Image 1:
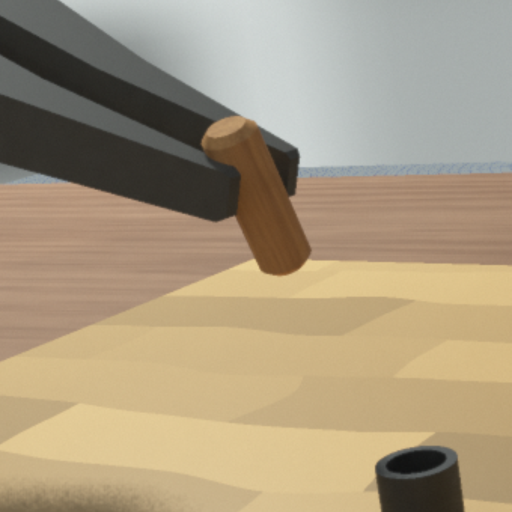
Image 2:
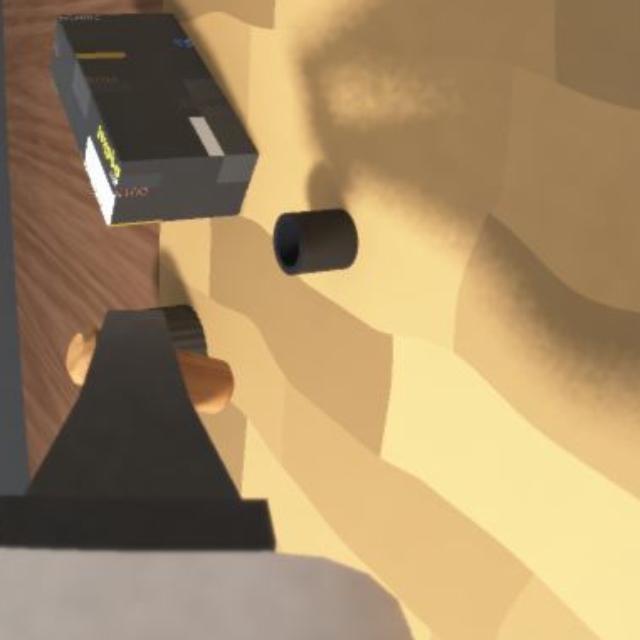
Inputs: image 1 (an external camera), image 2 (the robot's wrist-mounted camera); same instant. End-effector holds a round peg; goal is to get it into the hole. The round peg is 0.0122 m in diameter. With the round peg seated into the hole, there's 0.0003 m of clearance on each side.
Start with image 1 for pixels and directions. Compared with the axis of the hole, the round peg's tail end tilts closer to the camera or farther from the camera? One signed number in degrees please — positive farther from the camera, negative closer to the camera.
-18
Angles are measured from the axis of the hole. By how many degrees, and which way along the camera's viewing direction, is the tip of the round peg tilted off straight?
18° away from the camera
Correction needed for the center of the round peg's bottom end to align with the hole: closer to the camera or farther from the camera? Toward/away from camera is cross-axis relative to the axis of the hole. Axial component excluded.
Closer
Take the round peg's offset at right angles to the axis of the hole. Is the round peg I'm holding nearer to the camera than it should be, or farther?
It's farther than it should be.
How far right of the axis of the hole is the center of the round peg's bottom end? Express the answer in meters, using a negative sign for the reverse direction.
-0.0205
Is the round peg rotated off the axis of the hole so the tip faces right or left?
Right
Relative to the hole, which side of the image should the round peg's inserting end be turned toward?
Left
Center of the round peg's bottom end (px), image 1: x=288, y=264
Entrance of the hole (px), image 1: x=416, y=461
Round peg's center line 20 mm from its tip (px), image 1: x=255, y=191
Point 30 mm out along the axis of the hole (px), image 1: x=396, y=323
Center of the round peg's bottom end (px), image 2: x=223, y=388
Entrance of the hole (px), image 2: x=287, y=244
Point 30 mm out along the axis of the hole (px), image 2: x=185, y=254
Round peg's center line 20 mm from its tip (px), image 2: x=145, y=370
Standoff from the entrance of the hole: 0.0364 m
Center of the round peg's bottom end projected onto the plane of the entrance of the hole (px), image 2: x=360, y=364
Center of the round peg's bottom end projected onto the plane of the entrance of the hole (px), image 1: x=312, y=416
